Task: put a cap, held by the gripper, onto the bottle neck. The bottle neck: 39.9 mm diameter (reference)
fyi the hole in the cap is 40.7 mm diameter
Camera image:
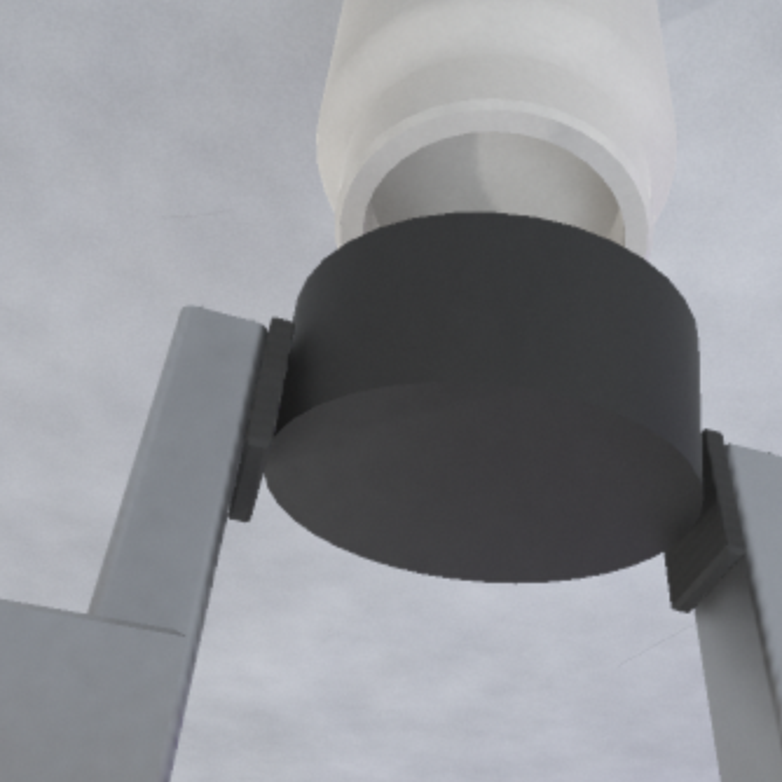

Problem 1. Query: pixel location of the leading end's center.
(495, 349)
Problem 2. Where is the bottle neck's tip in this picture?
(493, 245)
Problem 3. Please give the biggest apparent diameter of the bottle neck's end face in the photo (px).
307
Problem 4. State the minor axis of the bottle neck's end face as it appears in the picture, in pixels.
242
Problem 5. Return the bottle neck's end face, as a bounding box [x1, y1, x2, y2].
[340, 109, 647, 352]
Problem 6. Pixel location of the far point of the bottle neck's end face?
(490, 352)
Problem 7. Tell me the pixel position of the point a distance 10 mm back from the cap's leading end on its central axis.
(488, 426)
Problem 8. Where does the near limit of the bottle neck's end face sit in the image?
(497, 109)
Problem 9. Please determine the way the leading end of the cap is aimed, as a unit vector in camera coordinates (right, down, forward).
[0.07, -0.88, 0.47]
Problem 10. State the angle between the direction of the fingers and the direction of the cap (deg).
13
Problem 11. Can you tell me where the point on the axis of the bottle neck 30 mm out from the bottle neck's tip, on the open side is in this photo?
(487, 431)
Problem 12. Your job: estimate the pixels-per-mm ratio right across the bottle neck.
8.0
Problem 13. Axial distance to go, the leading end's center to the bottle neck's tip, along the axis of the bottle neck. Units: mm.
19.5 mm
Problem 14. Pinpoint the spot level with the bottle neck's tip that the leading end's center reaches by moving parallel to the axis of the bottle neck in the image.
(498, 235)
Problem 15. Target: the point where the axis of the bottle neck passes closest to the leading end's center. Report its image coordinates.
(490, 359)
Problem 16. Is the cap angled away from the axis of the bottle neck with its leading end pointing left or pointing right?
Right
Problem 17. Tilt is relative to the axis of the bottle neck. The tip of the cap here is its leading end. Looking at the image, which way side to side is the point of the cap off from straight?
Right
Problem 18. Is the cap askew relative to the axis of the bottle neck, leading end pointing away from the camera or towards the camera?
Towards
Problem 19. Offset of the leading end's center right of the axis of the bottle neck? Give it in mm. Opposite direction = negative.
0.5
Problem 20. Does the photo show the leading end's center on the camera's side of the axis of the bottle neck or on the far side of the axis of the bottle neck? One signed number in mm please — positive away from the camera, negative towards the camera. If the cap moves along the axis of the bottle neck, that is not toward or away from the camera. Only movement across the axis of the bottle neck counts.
-1.7
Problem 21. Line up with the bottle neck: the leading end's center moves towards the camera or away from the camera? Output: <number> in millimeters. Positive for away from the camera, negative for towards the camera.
1.7
